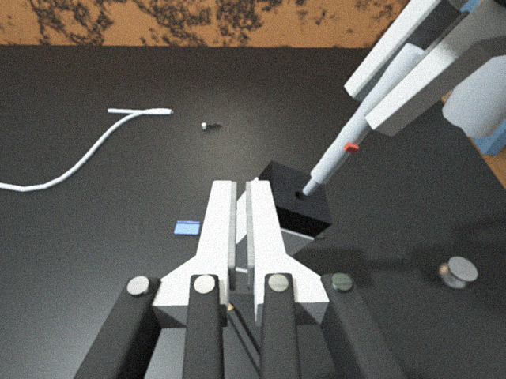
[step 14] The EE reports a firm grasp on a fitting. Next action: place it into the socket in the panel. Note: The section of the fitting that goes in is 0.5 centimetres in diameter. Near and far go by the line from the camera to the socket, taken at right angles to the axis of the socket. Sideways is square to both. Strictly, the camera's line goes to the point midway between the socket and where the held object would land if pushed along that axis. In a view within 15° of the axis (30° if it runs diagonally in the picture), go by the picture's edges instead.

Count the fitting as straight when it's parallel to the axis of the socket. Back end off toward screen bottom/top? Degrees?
Toward screen top, 7°
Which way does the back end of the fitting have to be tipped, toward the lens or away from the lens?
Away from the lens
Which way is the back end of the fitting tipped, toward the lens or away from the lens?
Toward the lens
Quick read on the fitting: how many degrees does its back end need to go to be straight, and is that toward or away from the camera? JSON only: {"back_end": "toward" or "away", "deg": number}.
{"back_end": "away", "deg": 7}
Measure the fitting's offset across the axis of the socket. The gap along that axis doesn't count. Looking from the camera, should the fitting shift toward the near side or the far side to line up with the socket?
Near side
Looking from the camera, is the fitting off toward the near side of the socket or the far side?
Far side
